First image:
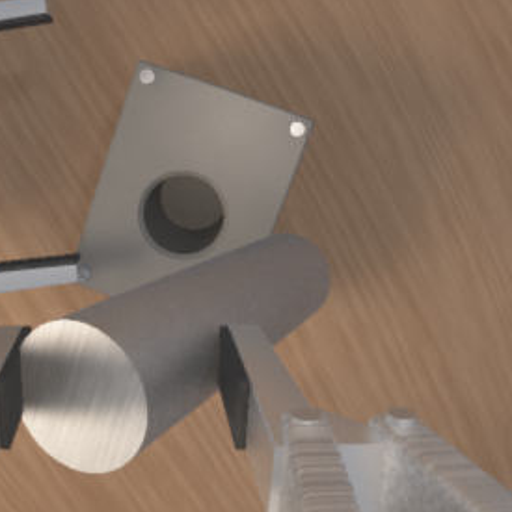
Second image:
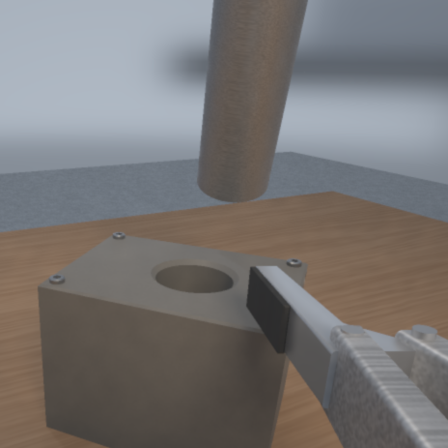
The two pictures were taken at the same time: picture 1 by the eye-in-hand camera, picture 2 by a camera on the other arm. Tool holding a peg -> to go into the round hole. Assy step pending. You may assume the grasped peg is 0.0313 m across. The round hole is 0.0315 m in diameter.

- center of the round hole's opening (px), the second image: x=194, y=274
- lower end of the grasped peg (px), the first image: x=287, y=277
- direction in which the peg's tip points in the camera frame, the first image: [0.50, -0.29, 0.82]
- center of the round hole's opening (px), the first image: x=183, y=215
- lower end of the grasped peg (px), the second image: x=232, y=181
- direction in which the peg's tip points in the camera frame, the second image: [0.04, 0.69, 0.73]
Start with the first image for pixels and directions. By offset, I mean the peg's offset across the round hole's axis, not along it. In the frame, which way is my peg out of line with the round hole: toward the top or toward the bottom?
bottom
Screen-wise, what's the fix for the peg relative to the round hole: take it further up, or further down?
Take it further up on the screen.
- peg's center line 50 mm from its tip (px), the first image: x=232, y=309
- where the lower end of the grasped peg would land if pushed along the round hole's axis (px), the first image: x=282, y=260
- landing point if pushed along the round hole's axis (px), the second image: x=225, y=244
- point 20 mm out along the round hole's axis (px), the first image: x=178, y=223
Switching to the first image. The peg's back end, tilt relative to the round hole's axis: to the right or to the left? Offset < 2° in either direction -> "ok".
left
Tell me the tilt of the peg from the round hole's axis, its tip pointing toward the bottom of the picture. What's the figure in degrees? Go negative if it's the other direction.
1
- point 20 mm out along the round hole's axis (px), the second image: x=198, y=227
